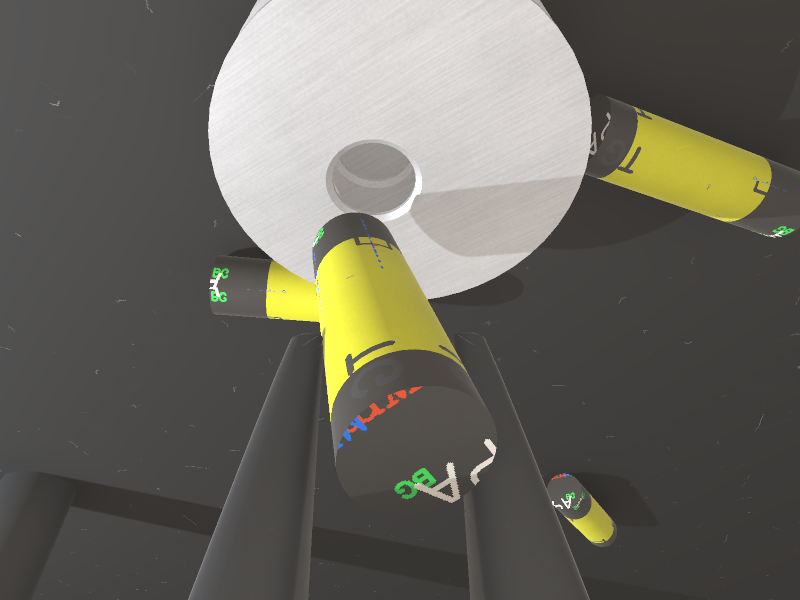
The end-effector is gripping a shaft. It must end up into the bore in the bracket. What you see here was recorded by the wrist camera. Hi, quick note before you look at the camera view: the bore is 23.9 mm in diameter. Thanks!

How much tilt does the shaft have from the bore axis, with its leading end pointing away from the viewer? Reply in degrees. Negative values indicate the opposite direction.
20
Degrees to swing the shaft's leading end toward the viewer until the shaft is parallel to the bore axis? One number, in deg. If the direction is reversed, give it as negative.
20
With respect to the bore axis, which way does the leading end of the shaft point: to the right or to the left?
Left
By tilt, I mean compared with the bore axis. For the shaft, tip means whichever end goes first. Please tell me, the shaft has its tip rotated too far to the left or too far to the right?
Too far to the left.
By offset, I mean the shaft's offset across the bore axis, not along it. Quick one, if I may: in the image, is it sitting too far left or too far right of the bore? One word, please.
left
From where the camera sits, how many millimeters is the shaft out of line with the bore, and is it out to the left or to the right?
4.7 mm, to the left
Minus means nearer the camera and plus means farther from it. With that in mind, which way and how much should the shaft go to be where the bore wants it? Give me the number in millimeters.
-14.4 mm
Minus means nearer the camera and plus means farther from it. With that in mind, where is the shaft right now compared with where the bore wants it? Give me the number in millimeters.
+14.4 mm
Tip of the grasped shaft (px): (354, 252)
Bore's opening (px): (374, 183)
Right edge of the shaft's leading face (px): (394, 253)
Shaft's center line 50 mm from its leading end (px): (381, 339)
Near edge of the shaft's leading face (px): (353, 212)
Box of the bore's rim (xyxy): [331, 145, 415, 217]
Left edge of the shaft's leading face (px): (312, 252)
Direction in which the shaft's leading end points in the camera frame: [-0.19, -0.43, 0.88]
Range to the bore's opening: 15.2 cm
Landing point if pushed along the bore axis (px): (356, 223)
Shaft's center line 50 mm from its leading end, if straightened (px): (344, 402)
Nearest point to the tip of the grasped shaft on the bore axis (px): (373, 212)
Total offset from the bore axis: 15.2 mm
